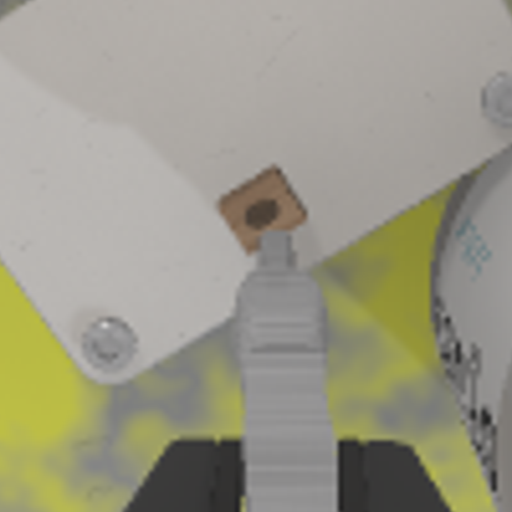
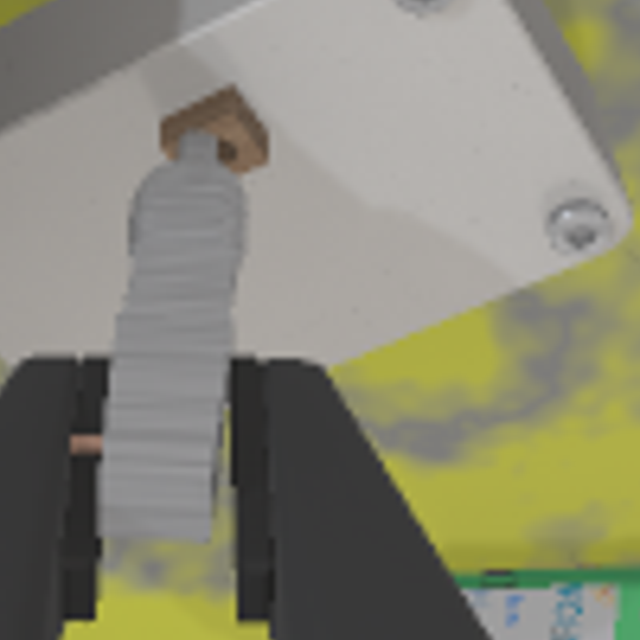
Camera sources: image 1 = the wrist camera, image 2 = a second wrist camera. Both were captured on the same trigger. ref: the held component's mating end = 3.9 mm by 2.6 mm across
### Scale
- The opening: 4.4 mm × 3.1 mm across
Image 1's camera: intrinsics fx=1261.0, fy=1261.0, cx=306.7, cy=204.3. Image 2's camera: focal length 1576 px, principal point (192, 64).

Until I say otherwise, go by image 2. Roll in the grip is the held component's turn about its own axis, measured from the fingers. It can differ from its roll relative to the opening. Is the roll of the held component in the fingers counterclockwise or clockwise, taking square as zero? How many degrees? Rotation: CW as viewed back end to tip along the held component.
Hard to tell from this view: somewhere between 29 degrees clockwise and 8 degrees counterclockwise. I'd look again from closer, or from another side.
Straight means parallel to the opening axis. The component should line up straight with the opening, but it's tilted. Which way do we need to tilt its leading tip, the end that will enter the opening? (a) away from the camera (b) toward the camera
b
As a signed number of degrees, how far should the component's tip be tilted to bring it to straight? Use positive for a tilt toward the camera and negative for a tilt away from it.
+15°
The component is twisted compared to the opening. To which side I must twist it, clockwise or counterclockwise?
Counterclockwise
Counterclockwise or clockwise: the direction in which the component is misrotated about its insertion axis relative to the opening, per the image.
clockwise
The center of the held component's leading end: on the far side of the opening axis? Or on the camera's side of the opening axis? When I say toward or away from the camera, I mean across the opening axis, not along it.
Camera's side
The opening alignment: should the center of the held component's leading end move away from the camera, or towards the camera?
Away
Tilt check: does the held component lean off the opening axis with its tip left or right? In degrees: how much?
Right, 2 degrees
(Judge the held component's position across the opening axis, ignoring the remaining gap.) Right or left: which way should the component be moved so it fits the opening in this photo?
right
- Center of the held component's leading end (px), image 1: (275, 239)
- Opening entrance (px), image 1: (262, 214)
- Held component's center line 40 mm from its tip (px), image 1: (289, 466)
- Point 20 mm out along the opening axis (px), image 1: (261, 263)
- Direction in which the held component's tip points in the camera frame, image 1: [-0.05, -0.48, 0.88]
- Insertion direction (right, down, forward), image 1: [-0.03, -0.24, 0.97]
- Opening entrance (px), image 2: (214, 155)
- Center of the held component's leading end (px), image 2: (198, 144)
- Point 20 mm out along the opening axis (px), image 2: (211, 297)
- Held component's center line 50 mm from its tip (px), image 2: (163, 438)
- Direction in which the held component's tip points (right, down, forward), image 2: [0.05, -0.33, 0.94]
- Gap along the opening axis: 0.17 cm
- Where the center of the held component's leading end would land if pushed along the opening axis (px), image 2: (198, 133)
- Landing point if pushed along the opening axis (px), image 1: (275, 235)
